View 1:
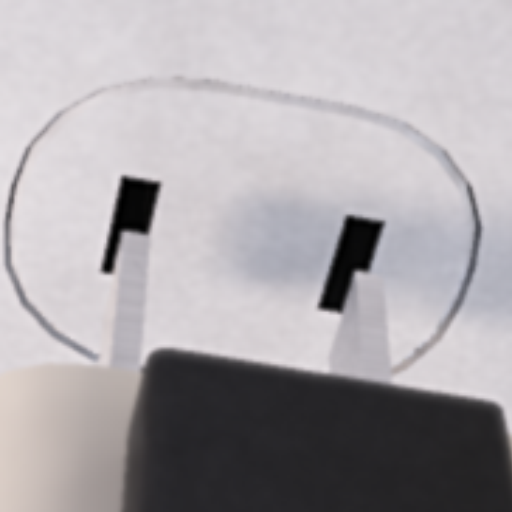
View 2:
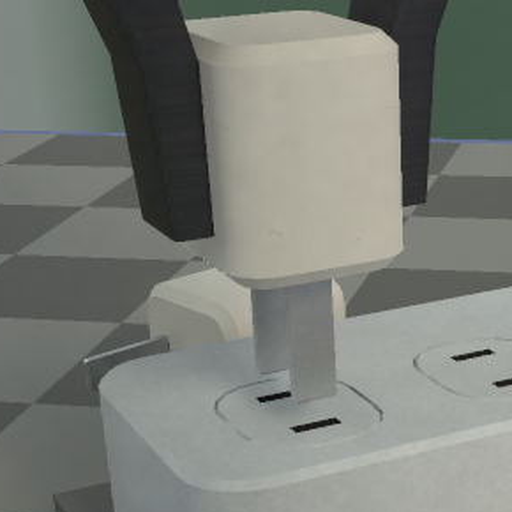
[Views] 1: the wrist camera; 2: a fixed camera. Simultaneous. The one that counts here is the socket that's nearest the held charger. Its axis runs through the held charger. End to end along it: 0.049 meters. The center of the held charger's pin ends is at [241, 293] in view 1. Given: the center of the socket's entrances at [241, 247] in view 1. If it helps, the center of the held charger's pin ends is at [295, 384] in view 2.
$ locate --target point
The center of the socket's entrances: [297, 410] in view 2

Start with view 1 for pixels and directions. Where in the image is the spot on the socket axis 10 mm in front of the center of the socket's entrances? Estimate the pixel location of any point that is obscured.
[240, 370]
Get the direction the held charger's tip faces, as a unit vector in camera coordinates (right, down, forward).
[0.01, -0.55, 0.84]
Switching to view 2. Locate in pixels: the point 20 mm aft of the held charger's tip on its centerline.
[287, 247]
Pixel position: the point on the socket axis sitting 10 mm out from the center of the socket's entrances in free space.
[293, 344]
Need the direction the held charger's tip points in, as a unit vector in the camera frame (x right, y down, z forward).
[0.02, 0.89, 0.45]
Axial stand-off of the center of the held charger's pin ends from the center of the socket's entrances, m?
0.0039 m
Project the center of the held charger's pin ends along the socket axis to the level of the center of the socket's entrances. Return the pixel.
[297, 410]
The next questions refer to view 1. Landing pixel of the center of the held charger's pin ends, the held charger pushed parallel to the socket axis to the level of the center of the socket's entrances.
[242, 247]
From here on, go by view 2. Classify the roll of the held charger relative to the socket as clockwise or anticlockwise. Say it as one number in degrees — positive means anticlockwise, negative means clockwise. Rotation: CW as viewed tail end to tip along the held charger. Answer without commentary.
0
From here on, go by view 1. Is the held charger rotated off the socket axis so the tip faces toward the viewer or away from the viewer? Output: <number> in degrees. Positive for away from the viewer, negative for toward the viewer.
0
